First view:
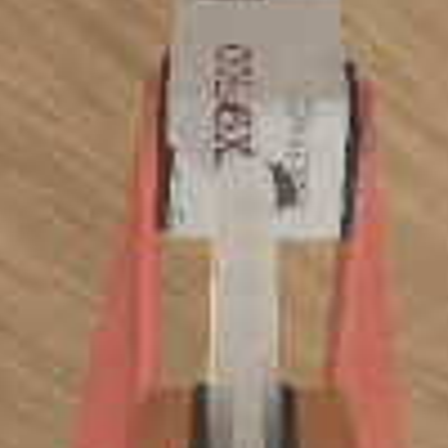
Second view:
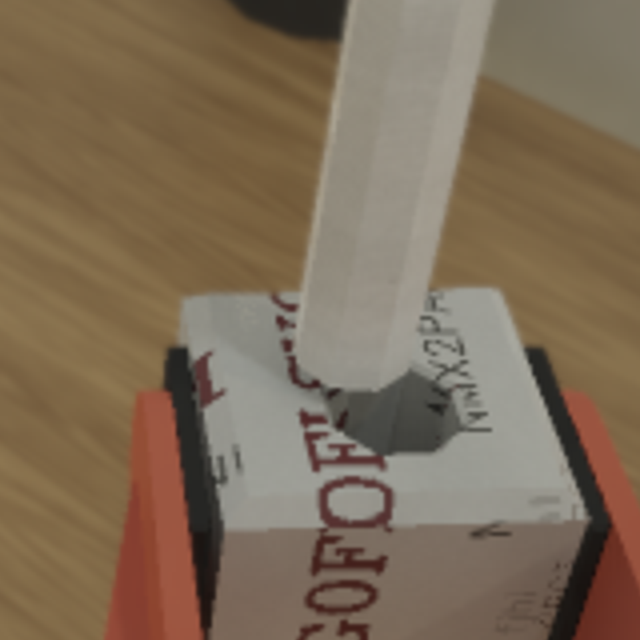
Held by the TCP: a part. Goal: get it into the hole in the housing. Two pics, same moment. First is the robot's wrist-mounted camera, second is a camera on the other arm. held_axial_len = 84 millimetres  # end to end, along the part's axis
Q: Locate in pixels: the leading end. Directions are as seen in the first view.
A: (244, 178)
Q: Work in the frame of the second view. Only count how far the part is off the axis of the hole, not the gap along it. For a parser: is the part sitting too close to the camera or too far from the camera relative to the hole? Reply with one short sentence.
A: It is too far from the camera.
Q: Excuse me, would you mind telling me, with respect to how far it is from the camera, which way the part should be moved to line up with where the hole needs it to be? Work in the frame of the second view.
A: Nearer the camera
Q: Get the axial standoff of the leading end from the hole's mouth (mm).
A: 2.1 mm
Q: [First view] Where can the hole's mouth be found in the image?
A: (263, 190)
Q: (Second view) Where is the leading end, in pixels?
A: (350, 354)
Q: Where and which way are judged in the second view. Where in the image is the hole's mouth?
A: (394, 405)
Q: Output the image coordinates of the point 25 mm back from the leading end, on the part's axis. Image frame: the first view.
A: (243, 274)
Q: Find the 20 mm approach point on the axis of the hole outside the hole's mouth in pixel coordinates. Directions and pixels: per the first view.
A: (263, 265)
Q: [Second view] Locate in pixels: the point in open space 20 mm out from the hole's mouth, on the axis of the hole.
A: (435, 216)
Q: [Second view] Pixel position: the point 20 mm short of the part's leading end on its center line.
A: (388, 163)
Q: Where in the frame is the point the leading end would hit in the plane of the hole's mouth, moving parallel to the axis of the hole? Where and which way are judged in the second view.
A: (346, 372)
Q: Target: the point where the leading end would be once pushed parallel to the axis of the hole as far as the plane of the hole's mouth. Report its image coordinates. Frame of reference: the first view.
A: (244, 170)
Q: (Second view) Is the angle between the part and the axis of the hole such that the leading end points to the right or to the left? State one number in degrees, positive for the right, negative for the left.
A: -0.2
